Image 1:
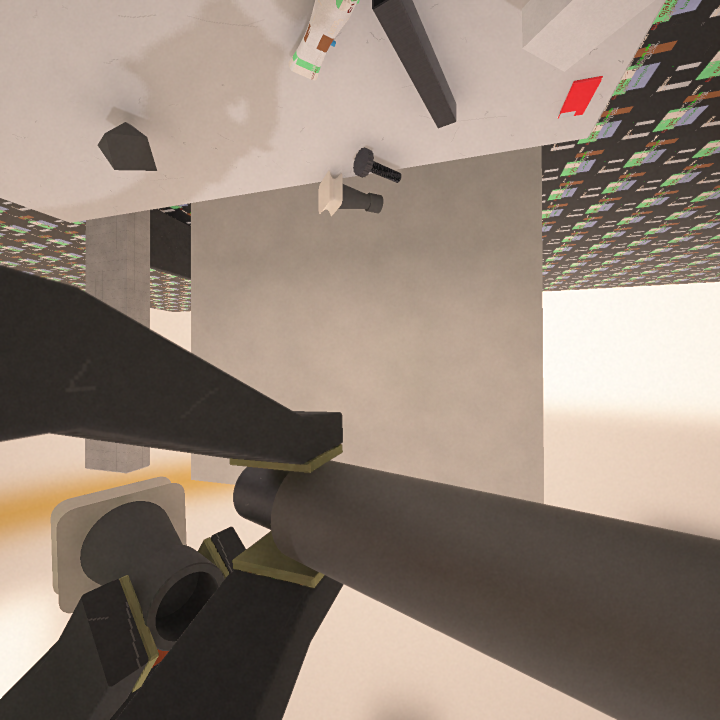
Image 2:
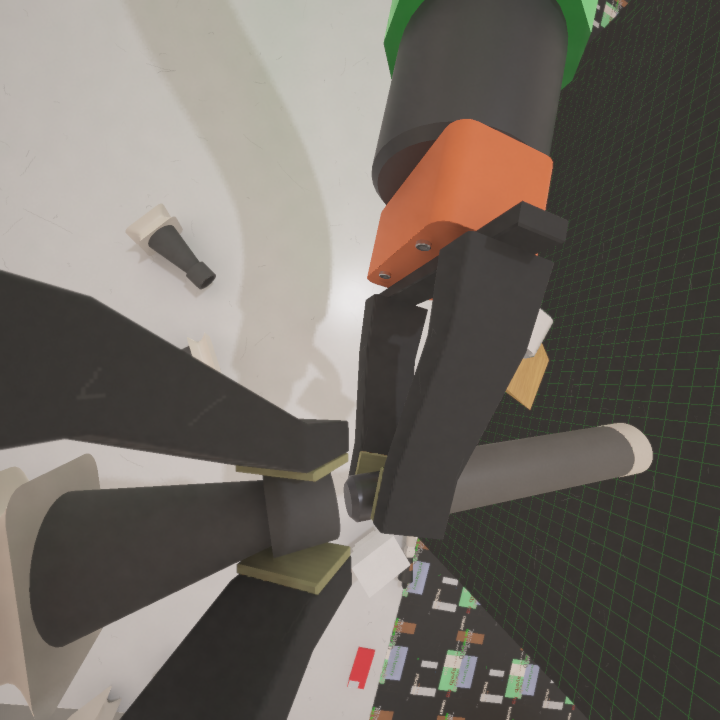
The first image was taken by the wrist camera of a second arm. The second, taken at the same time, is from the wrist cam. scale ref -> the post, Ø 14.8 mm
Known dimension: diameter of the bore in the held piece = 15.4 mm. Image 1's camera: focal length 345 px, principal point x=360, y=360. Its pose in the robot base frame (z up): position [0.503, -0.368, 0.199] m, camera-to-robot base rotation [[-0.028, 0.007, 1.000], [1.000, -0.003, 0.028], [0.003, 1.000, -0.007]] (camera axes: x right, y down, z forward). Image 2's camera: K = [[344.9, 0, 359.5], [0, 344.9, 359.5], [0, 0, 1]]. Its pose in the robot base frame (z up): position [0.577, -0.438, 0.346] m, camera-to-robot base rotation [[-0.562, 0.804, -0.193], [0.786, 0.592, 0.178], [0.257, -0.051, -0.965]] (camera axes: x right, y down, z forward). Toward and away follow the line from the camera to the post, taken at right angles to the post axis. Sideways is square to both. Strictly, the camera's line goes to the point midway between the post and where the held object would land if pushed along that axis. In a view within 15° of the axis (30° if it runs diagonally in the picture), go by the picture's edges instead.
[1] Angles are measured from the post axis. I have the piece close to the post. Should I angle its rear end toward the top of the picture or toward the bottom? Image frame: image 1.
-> Bottom
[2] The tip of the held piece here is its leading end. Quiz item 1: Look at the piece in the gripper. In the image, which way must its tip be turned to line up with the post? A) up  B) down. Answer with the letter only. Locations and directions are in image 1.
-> A
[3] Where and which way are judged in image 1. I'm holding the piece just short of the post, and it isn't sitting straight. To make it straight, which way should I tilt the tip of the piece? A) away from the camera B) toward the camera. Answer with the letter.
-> A
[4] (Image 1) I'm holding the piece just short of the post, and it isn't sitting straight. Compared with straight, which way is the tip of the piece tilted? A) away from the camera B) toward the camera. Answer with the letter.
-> B
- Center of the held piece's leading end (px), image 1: x=189, y=605
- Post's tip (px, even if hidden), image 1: x=254, y=487
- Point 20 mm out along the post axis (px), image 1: x=214, y=474
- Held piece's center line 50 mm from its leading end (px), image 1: x=131, y=544
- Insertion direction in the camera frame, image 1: [0.78, -0.03, -0.62]
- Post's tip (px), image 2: x=347, y=499
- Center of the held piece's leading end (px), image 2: x=329, y=495
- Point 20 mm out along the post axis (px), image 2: x=286, y=510
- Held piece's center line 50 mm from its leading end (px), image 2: x=90, y=557
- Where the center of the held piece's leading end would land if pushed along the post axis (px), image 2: x=371, y=488
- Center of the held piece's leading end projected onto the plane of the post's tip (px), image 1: x=211, y=624
